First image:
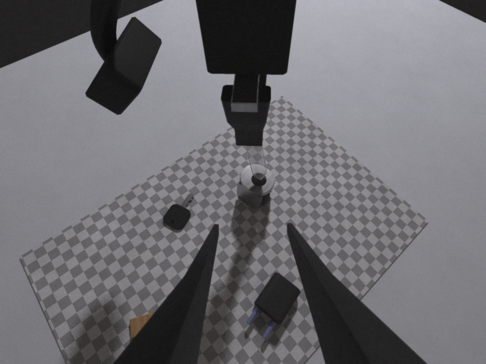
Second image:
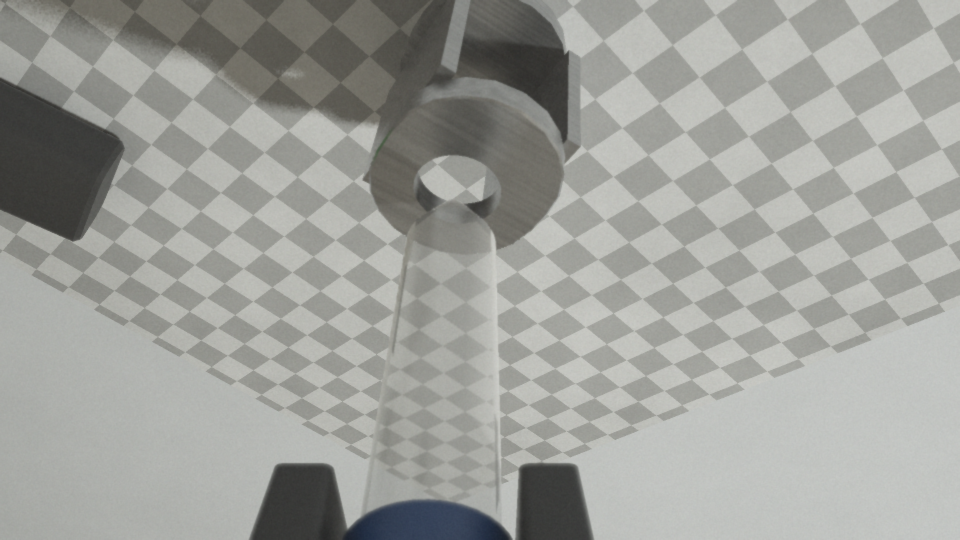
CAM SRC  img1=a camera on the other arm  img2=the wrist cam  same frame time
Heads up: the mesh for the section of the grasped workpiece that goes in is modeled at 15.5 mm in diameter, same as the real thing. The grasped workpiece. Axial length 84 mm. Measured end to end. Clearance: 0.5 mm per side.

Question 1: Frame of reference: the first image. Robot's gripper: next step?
Swing the grasped workpiece's back end 14° to the right and 3° toward the viewer, pivoting on its tip. Move the grasped workpiece 0.0017 m to the left. Then guide it straight in.
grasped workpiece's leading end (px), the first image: (260, 178)
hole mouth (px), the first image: (259, 179)
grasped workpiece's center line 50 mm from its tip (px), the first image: (254, 148)
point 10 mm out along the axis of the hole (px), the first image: (260, 175)
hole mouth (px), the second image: (457, 190)
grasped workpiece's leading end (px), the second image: (453, 208)
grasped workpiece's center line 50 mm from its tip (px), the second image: (440, 390)
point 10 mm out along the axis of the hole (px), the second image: (451, 227)
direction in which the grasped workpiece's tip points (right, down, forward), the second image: [0.00, -0.55, 0.83]
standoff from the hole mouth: 0.0030 m
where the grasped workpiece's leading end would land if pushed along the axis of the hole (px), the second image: (455, 197)
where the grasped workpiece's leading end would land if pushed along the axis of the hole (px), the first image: (260, 179)
